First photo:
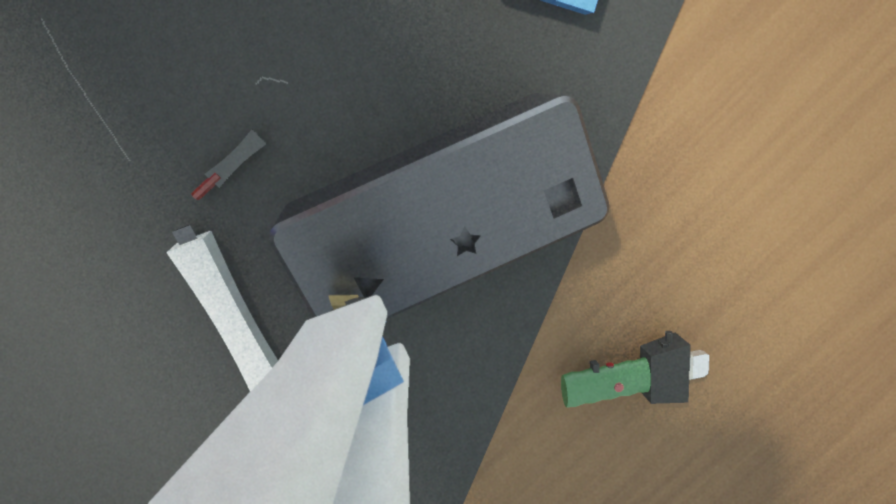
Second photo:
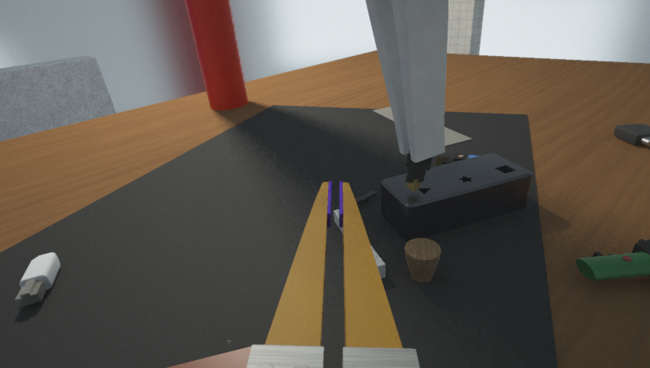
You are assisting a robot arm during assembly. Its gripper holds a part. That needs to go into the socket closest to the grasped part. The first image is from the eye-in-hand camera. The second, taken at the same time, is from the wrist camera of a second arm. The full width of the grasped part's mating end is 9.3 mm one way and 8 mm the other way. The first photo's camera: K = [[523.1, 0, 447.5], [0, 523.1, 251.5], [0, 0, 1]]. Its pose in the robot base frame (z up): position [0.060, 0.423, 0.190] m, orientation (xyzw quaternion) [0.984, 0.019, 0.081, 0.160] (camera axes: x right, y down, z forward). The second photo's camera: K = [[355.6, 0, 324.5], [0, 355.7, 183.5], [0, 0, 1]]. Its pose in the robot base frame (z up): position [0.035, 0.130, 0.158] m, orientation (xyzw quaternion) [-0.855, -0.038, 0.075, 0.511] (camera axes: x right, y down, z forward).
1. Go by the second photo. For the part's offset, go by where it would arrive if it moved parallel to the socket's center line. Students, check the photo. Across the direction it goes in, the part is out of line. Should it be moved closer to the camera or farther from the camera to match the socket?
Farther

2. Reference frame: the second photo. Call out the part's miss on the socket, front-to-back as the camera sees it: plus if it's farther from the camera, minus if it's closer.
-5.0 mm

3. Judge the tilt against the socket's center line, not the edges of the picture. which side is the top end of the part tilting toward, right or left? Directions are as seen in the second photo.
right

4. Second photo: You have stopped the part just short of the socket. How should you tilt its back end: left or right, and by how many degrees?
Left, 9°

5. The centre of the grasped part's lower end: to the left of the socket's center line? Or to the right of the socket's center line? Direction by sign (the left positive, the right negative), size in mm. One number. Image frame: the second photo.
+7.6

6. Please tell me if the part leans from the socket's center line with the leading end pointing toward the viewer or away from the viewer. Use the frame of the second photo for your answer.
Toward

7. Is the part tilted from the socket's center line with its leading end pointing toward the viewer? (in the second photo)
Yes
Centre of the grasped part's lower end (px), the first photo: (342, 302)
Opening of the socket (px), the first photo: (368, 286)
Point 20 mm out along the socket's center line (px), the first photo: (368, 312)
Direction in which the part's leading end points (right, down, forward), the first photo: [-0.32, -0.28, 0.91]
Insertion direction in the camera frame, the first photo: [-0.15, -0.32, 0.94]
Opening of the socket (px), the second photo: (424, 190)
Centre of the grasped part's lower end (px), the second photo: (412, 188)
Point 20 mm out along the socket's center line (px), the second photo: (425, 164)
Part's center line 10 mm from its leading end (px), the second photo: (415, 175)
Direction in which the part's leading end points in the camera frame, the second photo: [-0.08, 0.89, 0.45]
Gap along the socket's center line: 3.6 mm
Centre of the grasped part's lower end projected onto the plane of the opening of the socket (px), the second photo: (412, 193)
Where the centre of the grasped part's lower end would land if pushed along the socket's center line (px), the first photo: (343, 298)
